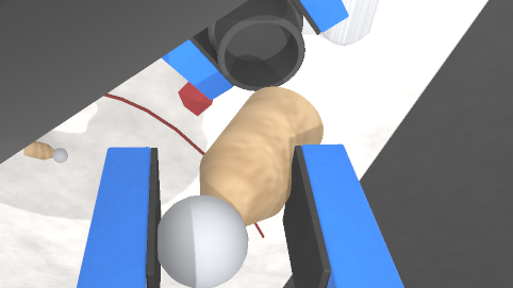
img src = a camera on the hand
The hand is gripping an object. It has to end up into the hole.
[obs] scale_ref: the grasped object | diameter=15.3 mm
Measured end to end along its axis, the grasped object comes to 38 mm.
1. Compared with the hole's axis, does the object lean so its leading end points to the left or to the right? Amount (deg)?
right, 29°
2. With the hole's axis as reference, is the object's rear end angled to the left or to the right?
left
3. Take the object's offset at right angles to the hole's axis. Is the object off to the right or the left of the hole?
It's off to the right.
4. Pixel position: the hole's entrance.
(261,56)
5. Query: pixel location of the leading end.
(283,121)
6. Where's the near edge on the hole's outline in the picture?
(254,23)
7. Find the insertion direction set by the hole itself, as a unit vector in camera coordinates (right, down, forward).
[-0.03, -0.69, 0.72]
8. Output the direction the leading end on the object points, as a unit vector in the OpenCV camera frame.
[0.48, -0.62, 0.62]
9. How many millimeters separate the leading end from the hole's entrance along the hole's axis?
22.2 mm
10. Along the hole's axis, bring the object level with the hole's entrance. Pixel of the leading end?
(269,55)
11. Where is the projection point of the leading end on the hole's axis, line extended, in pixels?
(274,122)
